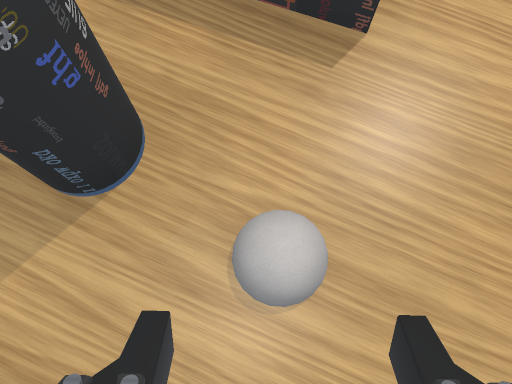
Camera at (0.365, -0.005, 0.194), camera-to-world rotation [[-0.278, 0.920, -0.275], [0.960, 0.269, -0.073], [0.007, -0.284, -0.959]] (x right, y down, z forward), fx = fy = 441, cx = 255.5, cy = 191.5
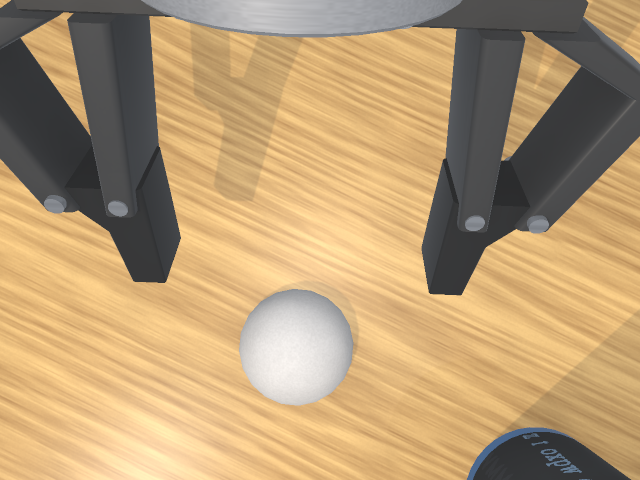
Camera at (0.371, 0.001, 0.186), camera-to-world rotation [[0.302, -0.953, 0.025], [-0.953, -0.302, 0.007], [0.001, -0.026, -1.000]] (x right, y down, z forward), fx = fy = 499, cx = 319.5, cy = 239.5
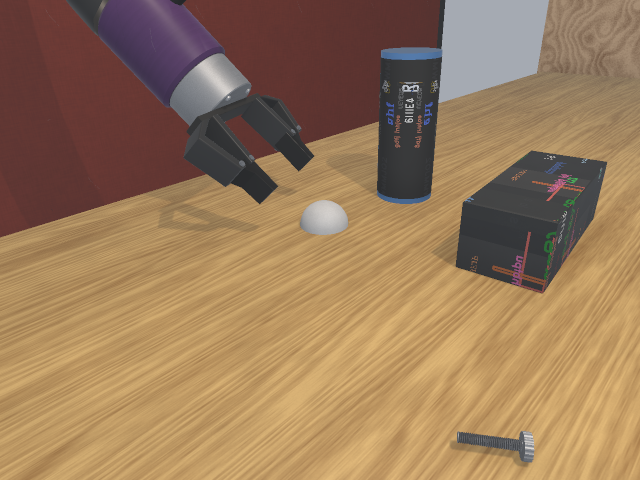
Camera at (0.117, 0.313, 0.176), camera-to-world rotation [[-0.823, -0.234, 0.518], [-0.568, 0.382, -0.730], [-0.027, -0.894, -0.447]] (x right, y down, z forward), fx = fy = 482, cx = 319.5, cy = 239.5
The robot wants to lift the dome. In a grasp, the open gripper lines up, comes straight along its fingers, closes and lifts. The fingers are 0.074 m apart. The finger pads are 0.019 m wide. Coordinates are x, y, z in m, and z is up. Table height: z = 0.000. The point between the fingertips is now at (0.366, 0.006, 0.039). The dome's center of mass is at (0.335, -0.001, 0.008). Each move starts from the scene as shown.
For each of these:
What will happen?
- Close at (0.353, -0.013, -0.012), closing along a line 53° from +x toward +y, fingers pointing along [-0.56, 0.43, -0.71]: A finger hits the table on the way in.
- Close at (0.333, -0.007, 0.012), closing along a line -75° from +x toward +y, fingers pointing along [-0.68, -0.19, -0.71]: It's held firmly, and lifts cleanly.
